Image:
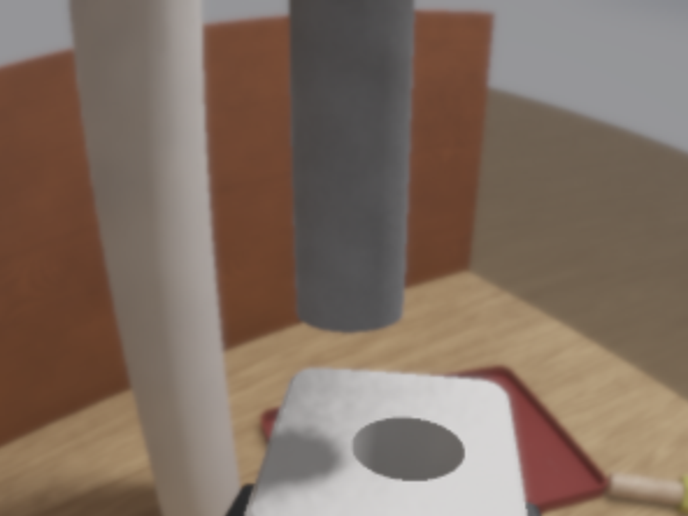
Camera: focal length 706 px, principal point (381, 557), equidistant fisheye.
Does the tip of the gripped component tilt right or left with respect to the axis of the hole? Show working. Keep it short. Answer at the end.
Tip at (350, 311)
30 mm back along its center line: (351, 68)
If it were straight, that would be at (358, 68)
The difference has a component of 7.9 px left
At about 9.32 px/mm, that's 7.9 / 9.32 = 0.8 mm
Its back end leans asin(0.8 / 30) = 2° that way, so its tip points right
Final answer: right
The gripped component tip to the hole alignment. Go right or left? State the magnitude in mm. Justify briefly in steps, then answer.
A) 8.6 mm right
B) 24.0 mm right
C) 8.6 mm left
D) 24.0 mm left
Tip at (350, 311), hole at (408, 447)
Gap along the axis ≈ 20.0 mm
Pushed straight in, it lands at (346, 443)
Its miss has a component of 62.1 px left
Scale that way ≈ 7.2 px/mm
Offset = 62.1 / 7.2 = 8.6 mm
Final answer: A
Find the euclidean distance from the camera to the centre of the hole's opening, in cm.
9.9 cm
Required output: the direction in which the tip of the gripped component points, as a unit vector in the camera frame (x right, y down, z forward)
[-0.02, 0.73, 0.68]
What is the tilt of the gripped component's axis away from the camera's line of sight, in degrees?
67
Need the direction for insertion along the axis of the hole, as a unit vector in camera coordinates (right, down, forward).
[-0.05, 0.73, 0.68]
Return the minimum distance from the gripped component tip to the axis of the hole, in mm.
8.6
